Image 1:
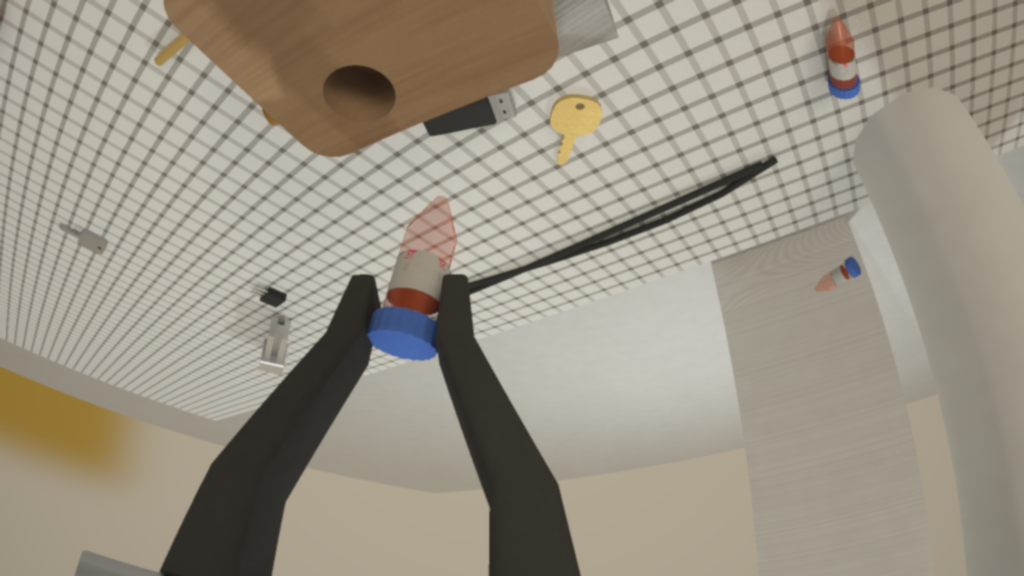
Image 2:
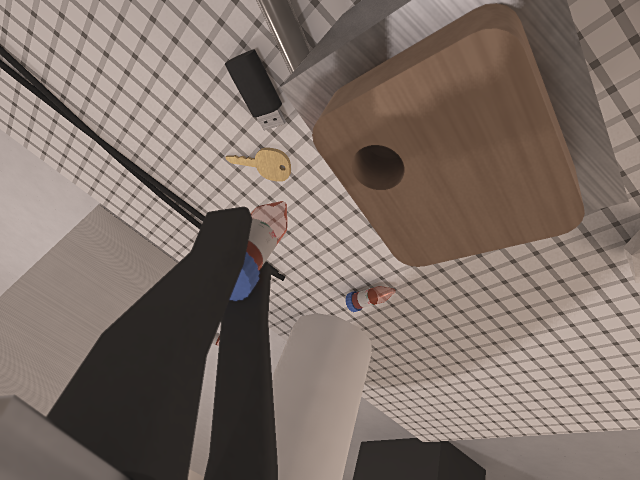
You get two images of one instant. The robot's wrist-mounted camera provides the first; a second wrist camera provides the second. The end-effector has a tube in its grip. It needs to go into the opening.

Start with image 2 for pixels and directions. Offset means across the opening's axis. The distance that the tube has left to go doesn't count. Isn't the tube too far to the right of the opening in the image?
No
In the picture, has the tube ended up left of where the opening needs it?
Yes
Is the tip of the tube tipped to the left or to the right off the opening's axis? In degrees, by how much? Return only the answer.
right, 4 deg
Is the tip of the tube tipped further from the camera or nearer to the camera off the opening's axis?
further
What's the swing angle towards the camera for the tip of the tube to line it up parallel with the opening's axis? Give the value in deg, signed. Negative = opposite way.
8
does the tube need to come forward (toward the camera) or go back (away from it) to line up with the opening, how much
forward, 28.6 mm
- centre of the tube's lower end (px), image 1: [442, 199]
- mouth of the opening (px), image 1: [358, 94]
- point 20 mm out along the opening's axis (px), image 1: [339, 166]
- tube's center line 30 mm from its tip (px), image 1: [411, 308]
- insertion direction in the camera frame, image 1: [-0.01, -0.87, 0.49]
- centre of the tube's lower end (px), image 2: [282, 204]
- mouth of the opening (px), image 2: [377, 168]
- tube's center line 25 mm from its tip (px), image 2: [248, 247]
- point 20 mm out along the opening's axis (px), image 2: [361, 213]
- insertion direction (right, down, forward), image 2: [0.30, -0.68, 0.67]
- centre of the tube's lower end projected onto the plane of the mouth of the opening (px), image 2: [284, 202]
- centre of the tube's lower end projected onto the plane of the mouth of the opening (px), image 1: [442, 195]
